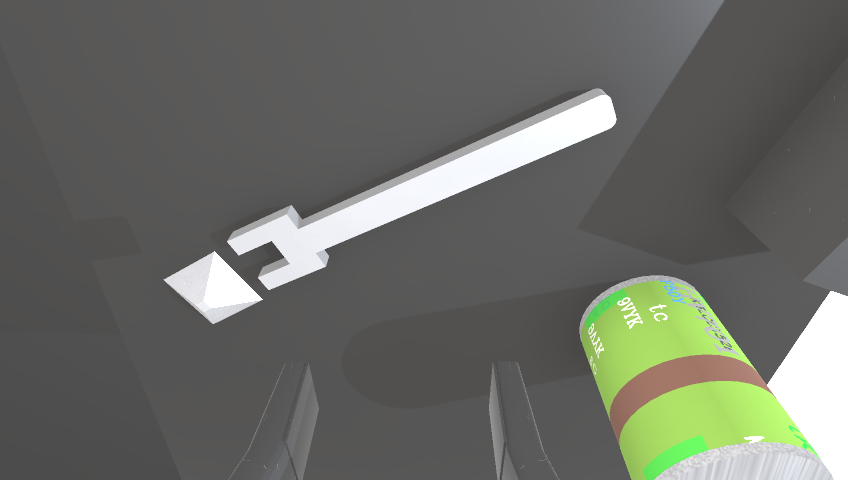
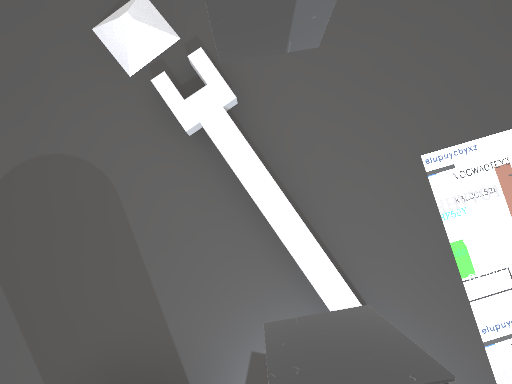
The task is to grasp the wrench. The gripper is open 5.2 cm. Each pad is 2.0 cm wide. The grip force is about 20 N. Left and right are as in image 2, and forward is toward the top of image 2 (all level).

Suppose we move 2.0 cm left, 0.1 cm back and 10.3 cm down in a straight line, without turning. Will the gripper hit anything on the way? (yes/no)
no
